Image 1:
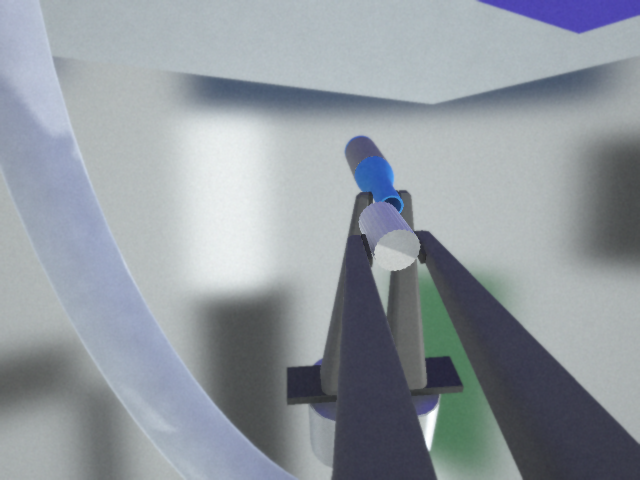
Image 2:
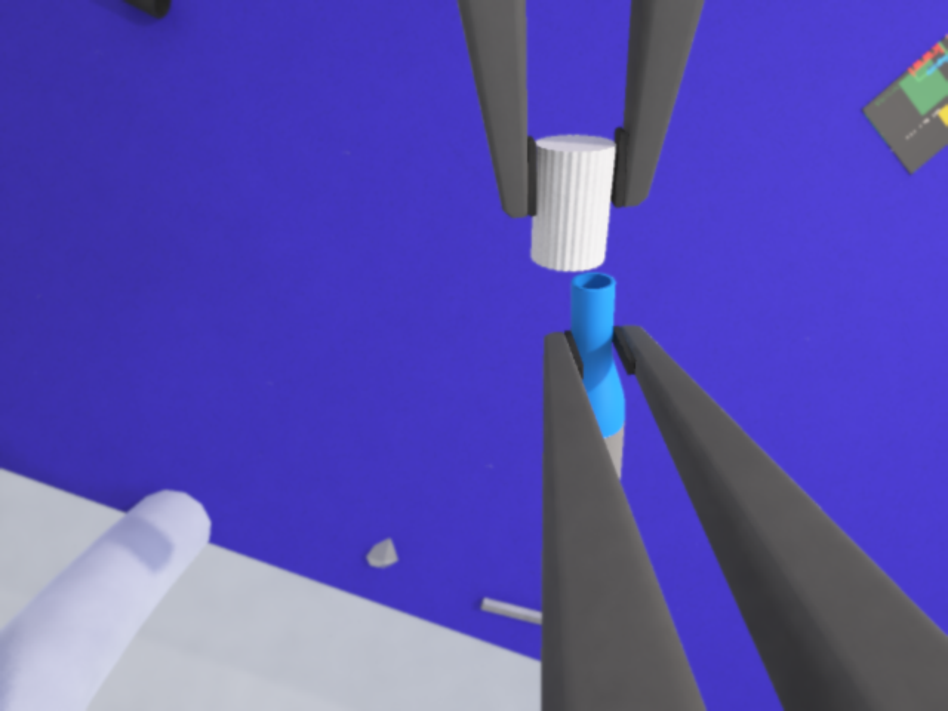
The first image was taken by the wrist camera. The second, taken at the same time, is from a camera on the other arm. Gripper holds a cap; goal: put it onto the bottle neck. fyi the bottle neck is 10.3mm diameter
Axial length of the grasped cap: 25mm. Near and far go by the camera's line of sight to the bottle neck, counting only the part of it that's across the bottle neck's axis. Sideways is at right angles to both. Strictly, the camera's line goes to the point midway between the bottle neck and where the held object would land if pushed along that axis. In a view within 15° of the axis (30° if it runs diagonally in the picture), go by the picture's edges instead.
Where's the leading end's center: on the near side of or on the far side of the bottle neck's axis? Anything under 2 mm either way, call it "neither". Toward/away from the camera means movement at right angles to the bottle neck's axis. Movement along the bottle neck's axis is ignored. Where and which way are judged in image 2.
near side
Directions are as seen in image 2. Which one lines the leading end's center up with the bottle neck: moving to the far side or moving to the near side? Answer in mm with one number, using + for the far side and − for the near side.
3.6
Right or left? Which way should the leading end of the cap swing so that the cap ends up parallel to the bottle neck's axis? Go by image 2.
right
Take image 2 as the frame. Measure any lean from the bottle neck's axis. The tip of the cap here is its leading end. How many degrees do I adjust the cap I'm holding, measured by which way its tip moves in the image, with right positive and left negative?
3°
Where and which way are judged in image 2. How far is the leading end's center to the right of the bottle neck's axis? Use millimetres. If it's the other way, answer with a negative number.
-6.0
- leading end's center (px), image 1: (378, 220)
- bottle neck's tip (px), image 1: (391, 206)
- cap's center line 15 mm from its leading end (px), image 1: (389, 237)
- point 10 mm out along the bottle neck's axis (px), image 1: (396, 217)
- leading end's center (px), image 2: (567, 256)
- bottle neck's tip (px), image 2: (593, 281)
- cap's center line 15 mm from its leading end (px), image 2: (571, 190)
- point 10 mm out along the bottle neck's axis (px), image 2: (594, 241)
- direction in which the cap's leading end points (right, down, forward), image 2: [0.01, 0.85, 0.52]
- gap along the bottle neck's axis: 7.8 mm
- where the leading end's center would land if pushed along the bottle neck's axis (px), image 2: (566, 287)
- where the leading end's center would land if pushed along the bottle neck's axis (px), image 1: (375, 212)
